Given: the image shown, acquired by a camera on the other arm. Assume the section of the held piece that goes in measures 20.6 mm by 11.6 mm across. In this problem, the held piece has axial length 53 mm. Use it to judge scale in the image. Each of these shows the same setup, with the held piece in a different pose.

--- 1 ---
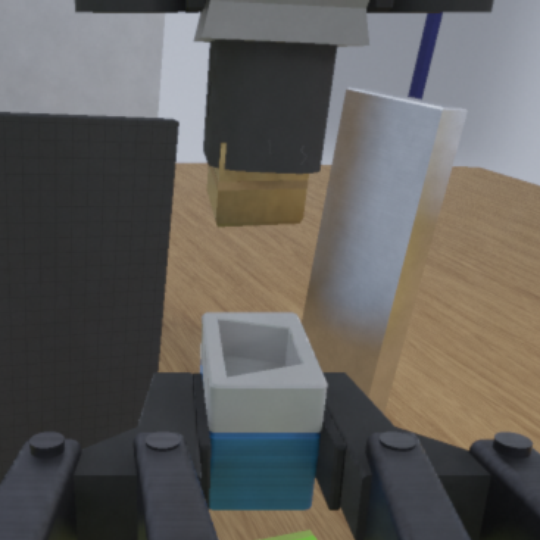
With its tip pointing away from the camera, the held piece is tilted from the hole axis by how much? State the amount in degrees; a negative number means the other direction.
-3
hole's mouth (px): [258, 344]
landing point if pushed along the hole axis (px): [243, 359]

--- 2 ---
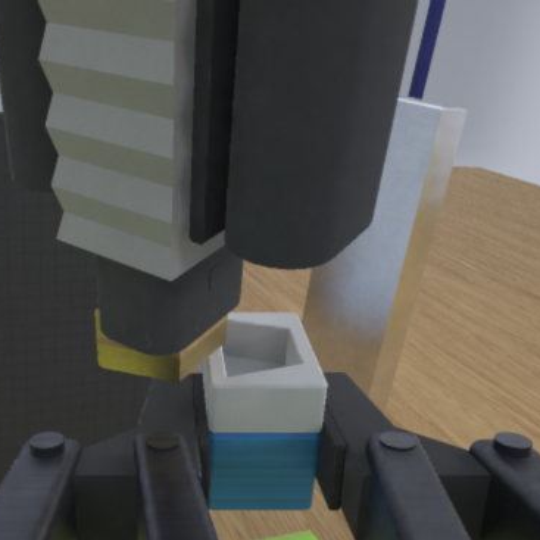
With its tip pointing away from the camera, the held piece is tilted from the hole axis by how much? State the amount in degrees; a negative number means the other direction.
9
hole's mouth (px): [258, 344]
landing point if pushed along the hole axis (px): [171, 359]

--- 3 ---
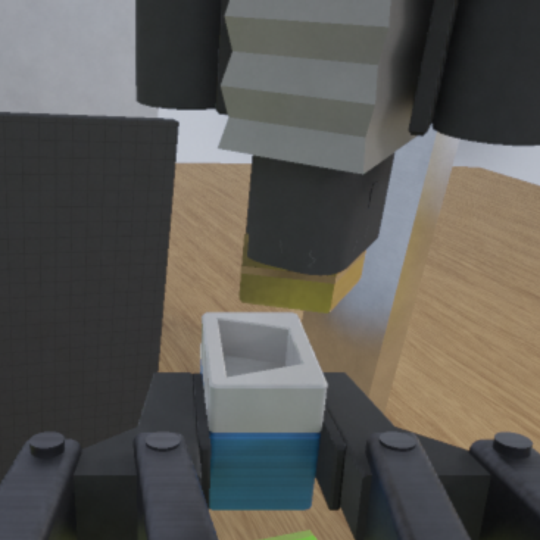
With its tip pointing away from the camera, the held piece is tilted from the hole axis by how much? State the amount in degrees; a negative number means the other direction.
4
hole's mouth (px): [258, 344]
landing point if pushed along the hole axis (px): [299, 361]
